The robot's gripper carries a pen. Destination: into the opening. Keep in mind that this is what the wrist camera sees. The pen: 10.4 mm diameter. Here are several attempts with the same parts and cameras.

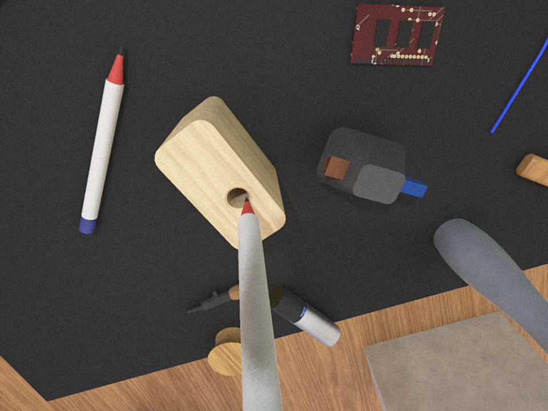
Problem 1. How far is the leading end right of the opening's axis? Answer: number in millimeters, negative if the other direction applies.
4
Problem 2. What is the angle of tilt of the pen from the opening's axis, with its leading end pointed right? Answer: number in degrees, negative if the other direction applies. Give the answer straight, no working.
-3
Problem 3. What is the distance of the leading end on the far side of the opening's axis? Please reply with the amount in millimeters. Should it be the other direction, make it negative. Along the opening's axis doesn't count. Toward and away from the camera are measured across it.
-1
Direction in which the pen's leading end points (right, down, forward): [-0.09, -0.53, 0.84]
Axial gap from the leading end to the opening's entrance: 0 mm

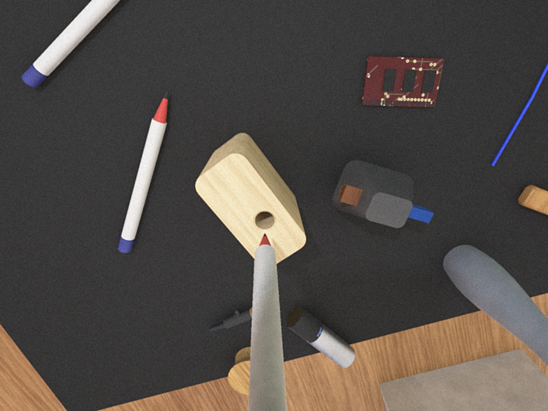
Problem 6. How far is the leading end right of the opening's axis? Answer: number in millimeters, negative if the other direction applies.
0
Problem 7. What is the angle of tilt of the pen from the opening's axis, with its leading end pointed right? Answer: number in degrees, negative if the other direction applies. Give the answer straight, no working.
0
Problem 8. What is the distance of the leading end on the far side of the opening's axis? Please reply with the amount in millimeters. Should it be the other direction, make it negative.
0
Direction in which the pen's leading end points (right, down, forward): [-0.02, -0.36, 0.93]
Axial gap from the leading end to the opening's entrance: 17 mm

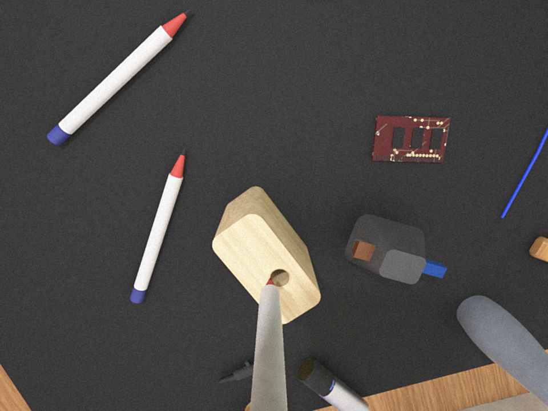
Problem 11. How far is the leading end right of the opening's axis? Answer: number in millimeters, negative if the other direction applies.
-6
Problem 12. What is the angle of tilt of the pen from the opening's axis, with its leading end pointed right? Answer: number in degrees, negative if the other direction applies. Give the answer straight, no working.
0
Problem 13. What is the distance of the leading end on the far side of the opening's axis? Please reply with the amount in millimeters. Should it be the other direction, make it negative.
-6
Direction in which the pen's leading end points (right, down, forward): [0.01, -0.14, 0.99]
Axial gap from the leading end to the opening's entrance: 10 mm

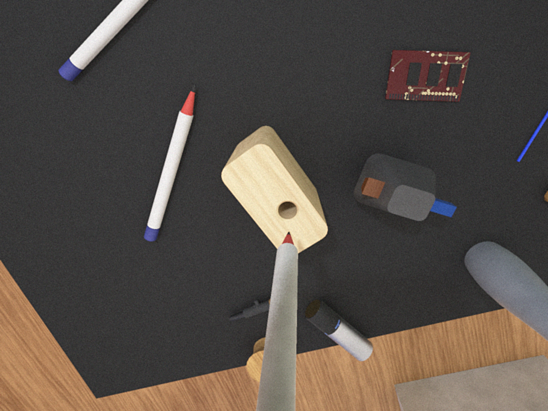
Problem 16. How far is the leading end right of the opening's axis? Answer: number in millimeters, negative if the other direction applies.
0
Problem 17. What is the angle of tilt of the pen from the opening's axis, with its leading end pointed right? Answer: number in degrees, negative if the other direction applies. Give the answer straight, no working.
3
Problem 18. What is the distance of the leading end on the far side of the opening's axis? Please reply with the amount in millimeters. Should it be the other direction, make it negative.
2
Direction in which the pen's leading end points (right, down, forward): [0.09, -0.37, 0.92]
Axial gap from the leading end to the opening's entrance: 25 mm
